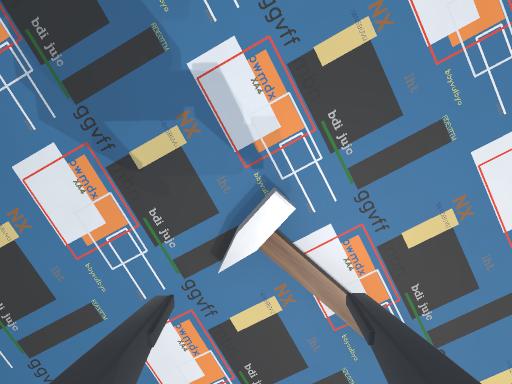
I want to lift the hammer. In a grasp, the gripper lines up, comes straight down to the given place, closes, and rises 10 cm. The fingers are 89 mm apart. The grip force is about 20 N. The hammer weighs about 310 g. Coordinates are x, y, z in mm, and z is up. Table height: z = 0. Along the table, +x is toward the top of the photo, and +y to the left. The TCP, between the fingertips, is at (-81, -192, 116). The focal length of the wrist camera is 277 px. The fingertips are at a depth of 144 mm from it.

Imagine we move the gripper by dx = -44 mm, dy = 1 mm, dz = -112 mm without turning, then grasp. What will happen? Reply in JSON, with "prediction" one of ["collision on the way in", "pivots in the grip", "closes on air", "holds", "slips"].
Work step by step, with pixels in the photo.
Open fingertips: (210, 278) and (304, 277)
Their height above the table: 5 mm
Way in: a finger hits the hammer at (307, 280).
Answer: {"prediction": "collision on the way in"}

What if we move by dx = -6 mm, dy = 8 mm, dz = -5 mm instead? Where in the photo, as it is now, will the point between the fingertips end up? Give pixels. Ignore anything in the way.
(246, 304)

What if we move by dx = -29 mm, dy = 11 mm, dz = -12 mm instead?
(241, 334)

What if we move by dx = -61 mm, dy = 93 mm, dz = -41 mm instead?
(127, 346)

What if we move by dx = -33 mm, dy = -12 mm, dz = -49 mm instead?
(276, 304)

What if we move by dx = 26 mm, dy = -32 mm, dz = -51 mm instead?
(306, 224)

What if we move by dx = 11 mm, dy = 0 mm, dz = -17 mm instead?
(259, 265)

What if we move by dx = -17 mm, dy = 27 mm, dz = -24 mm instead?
(215, 302)
